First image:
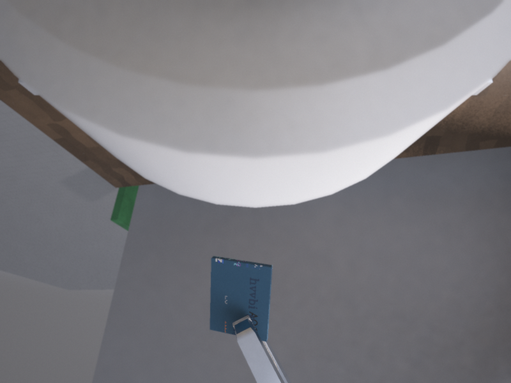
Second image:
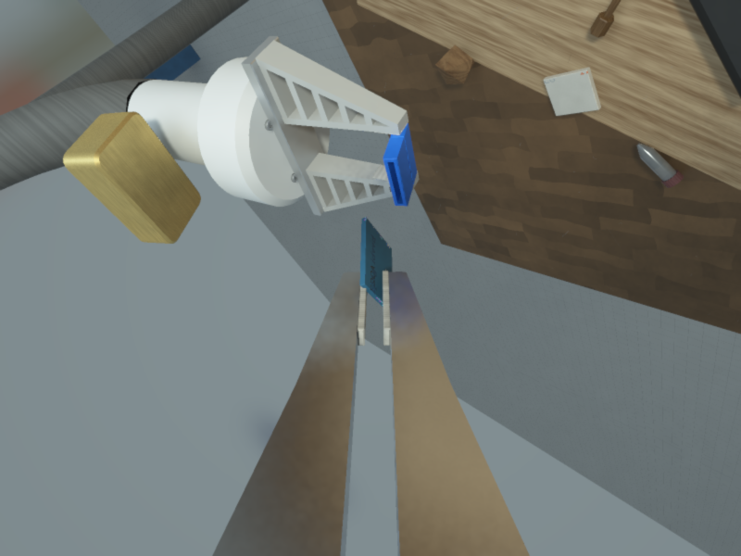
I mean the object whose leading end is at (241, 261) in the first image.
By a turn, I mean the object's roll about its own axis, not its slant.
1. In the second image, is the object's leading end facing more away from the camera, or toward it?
Away
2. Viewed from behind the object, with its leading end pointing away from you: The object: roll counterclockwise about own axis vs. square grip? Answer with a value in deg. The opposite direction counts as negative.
26
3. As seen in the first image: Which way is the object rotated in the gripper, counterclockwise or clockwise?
Clockwise
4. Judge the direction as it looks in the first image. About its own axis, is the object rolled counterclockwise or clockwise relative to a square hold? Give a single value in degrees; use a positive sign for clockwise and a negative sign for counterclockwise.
26
